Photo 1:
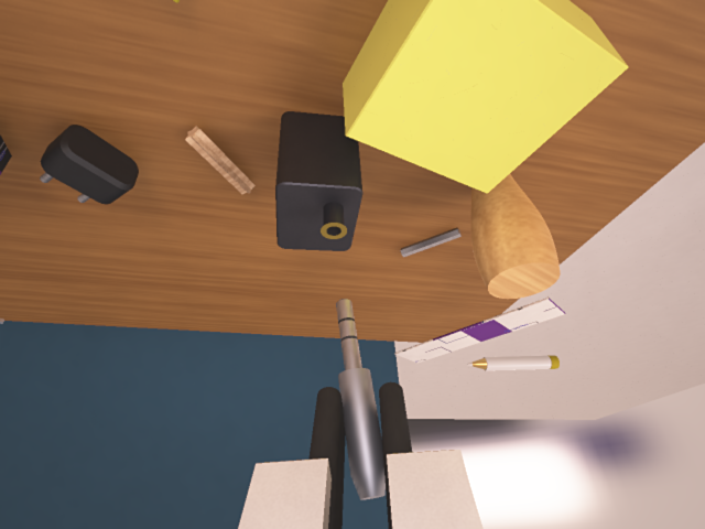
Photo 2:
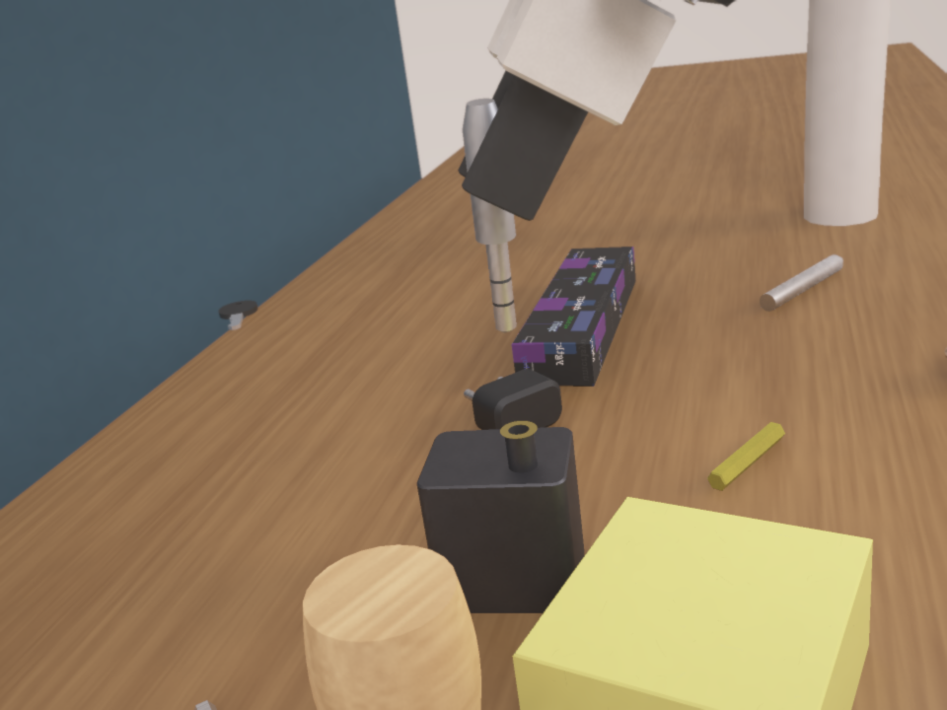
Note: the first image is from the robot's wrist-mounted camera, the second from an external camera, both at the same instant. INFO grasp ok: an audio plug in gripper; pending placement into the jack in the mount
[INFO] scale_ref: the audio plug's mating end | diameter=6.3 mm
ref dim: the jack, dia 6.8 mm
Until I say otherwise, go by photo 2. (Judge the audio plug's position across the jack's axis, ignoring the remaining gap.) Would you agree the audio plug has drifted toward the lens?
Yes
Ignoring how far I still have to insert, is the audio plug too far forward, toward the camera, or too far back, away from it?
It's too far forward.
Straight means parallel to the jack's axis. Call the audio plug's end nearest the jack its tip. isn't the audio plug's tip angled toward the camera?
no
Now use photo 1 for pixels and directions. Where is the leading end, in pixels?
(343, 301)
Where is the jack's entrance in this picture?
(333, 231)
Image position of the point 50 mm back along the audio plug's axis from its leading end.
(362, 432)
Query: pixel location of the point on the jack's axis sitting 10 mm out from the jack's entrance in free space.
(334, 249)
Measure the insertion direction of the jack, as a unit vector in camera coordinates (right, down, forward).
[-0.05, -0.83, 0.55]
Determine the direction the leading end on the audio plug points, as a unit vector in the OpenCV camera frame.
[-0.15, -0.82, 0.56]
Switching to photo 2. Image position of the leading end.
(506, 329)
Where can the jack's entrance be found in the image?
(518, 429)
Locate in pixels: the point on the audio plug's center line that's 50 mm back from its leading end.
(488, 169)
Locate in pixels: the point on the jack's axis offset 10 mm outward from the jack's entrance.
(515, 401)
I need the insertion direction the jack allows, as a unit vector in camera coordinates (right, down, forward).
[0.13, 0.91, 0.38]
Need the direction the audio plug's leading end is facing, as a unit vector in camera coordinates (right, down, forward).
[0.12, 0.87, 0.47]
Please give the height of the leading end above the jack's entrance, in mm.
35.9 mm
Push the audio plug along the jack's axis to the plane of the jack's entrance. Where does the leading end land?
(519, 434)
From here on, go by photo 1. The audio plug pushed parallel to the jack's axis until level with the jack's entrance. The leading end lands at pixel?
(340, 230)
